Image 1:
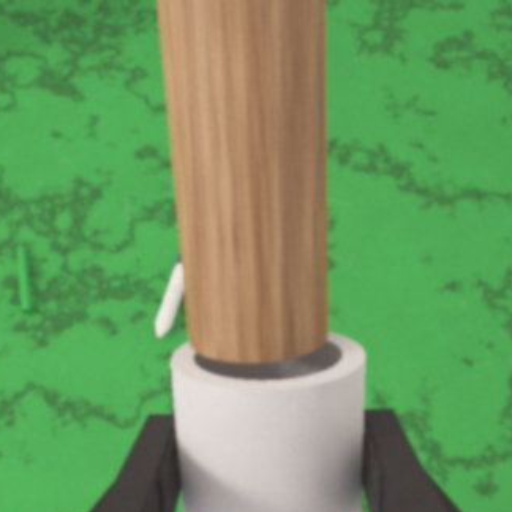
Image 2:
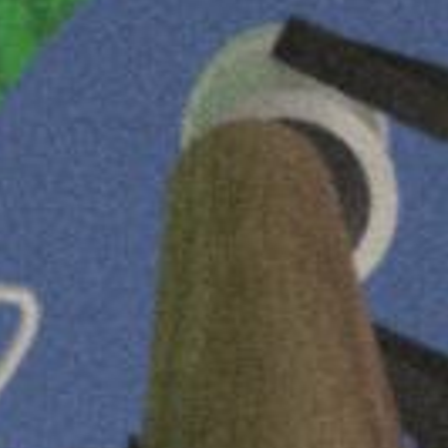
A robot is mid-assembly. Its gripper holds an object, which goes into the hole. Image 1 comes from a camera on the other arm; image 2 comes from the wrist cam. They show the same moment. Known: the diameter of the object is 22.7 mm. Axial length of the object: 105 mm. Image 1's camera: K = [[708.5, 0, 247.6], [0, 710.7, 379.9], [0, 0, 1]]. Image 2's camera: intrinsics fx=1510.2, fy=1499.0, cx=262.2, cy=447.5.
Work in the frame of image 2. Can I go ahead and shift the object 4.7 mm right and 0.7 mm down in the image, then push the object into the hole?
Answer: No. Swing the object's back end 2.4° left and 2.3° up in the image, pivoting on its tip. Then make that move, and guide it straight in.
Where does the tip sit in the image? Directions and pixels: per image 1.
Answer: (258, 335)
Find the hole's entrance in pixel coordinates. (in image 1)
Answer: (267, 354)
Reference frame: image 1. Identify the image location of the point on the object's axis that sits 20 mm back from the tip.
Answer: (252, 211)
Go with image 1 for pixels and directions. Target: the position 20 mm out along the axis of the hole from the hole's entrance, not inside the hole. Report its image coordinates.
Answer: (264, 225)
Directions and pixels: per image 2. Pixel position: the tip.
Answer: (249, 202)
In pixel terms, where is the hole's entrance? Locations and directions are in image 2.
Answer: (285, 204)
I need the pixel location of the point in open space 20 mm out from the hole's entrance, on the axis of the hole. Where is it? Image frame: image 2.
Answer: (285, 242)
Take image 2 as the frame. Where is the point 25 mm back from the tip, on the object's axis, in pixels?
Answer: (254, 259)
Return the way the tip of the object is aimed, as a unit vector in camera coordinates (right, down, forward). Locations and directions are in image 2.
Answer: [-0.03, -0.42, 0.91]
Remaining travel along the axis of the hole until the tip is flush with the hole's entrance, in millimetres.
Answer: 1.6 mm
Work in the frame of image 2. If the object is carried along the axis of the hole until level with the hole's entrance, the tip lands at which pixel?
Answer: (250, 199)
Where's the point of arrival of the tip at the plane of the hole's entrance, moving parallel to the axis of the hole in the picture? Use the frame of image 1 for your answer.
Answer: (258, 345)
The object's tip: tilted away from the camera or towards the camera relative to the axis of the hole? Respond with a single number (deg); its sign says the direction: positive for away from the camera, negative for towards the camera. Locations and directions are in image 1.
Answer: 3.2
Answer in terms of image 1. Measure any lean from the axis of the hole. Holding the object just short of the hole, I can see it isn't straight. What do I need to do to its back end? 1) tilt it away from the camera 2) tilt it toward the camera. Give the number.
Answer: 1
